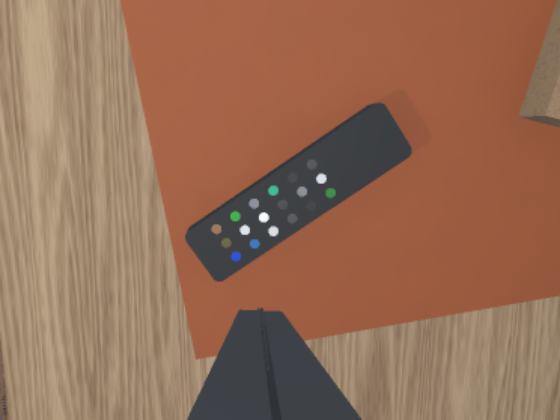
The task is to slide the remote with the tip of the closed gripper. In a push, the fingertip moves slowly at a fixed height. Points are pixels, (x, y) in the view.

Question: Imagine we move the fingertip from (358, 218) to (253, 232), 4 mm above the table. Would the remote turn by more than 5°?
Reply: Yes
